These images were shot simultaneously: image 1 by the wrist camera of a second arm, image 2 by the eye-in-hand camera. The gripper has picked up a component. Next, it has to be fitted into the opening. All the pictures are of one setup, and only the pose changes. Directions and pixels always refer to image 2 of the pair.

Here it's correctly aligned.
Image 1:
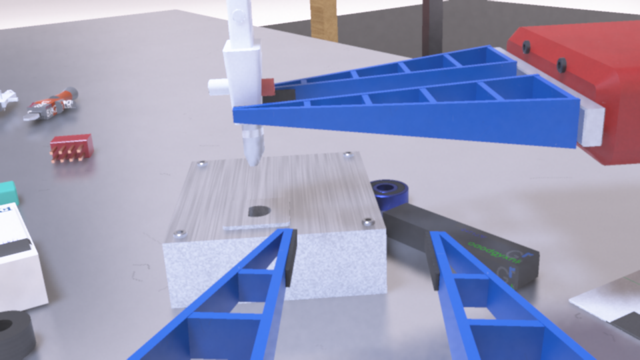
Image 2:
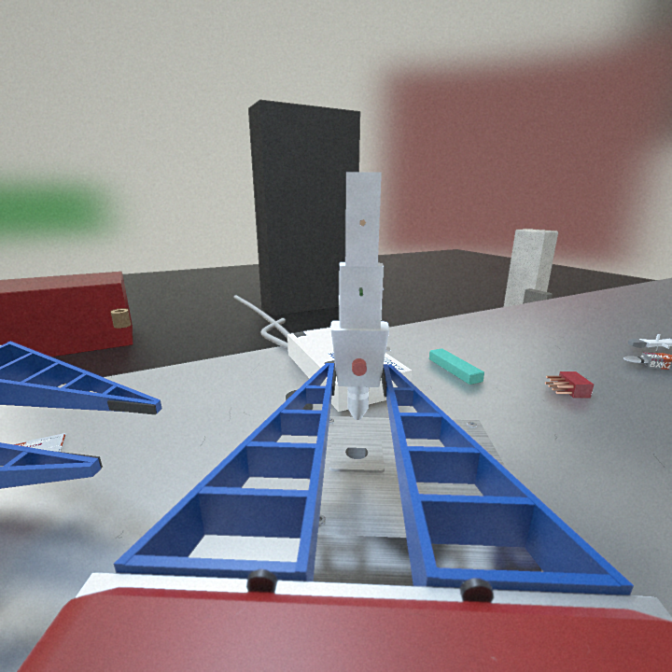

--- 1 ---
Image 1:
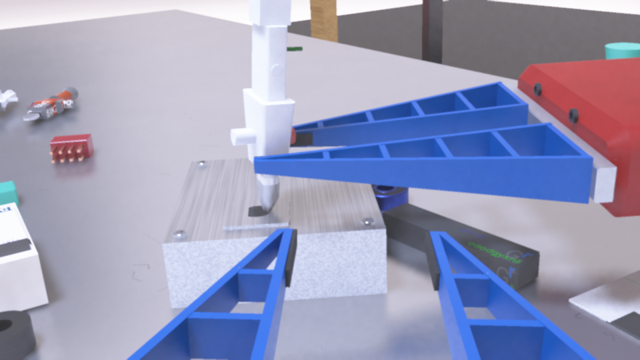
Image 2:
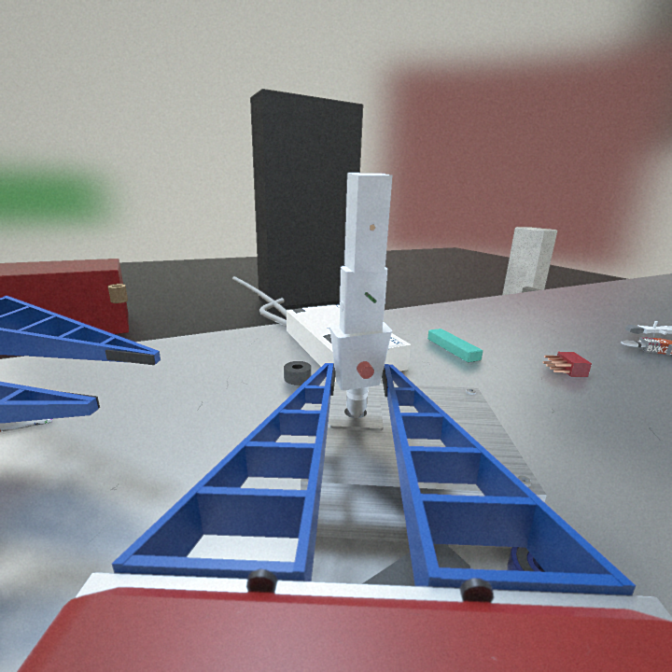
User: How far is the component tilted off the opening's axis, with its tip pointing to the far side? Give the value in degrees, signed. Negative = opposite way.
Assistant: 5
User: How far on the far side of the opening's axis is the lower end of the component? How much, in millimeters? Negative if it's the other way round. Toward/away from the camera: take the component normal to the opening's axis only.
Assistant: -3.5
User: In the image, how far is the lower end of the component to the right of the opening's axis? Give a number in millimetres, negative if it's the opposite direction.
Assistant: 0.3
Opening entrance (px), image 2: [355, 412]

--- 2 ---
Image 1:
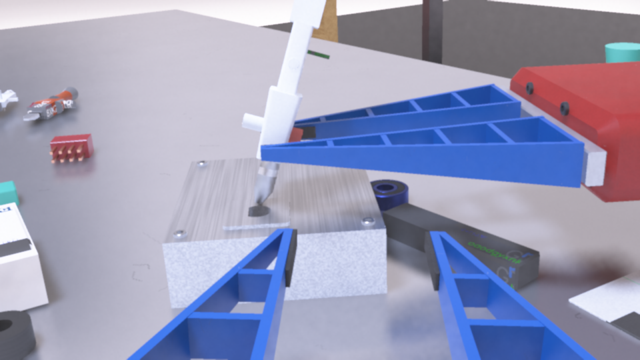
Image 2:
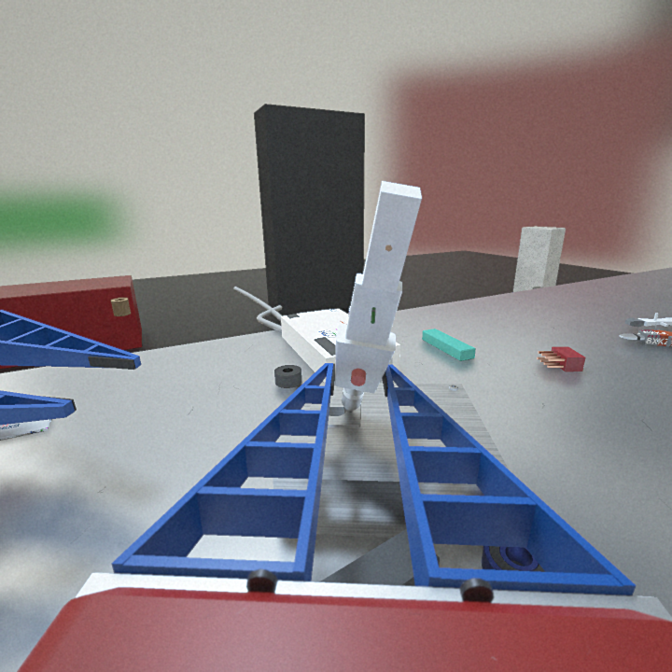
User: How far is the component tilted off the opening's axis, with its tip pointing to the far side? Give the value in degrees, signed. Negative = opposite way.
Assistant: 19
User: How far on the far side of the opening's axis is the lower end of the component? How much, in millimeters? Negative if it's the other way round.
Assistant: -0.4
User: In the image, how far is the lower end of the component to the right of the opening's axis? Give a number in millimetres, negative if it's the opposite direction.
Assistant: 6.6
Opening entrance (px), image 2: [335, 410]

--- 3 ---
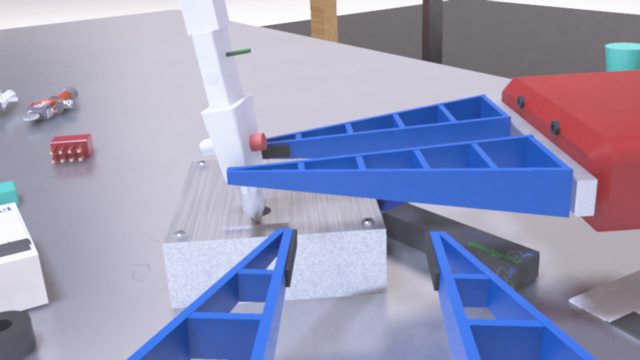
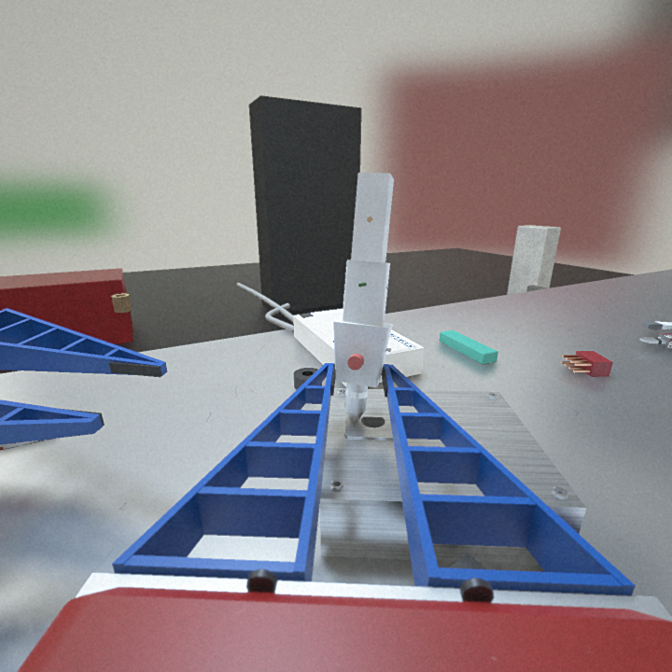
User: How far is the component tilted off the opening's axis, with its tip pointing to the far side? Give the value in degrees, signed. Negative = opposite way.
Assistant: -9
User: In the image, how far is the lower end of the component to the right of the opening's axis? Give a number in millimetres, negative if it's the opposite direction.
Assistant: -8.2
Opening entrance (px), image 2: [373, 420]

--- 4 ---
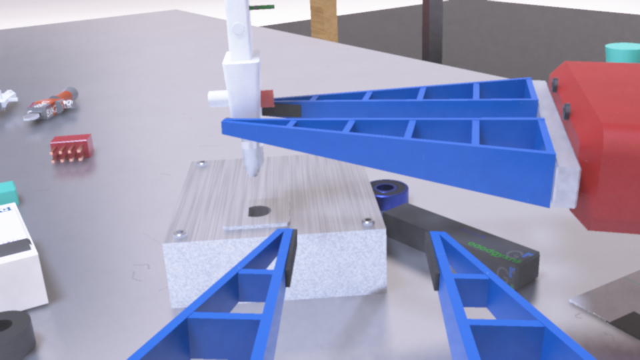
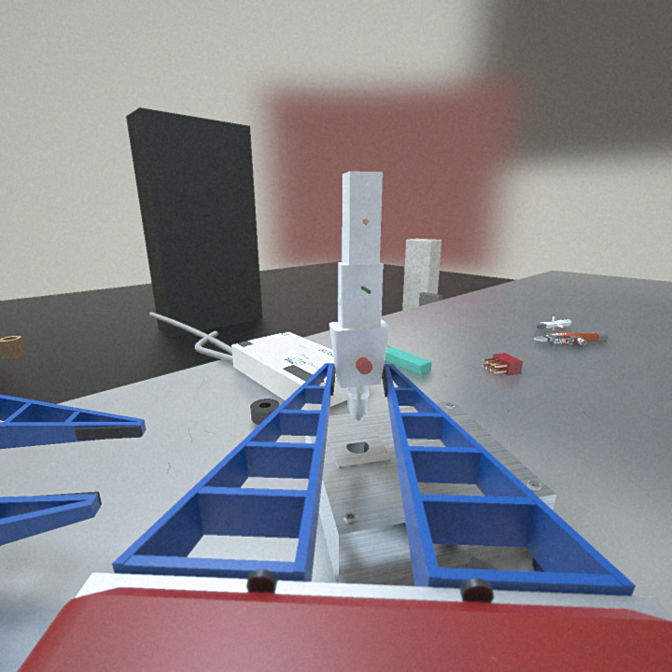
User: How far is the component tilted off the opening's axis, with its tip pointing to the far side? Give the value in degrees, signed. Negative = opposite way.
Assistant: 0
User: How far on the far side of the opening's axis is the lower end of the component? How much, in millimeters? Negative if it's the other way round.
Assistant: 0.5
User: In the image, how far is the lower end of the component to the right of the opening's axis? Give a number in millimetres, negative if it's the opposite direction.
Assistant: -0.2
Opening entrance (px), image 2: [357, 446]
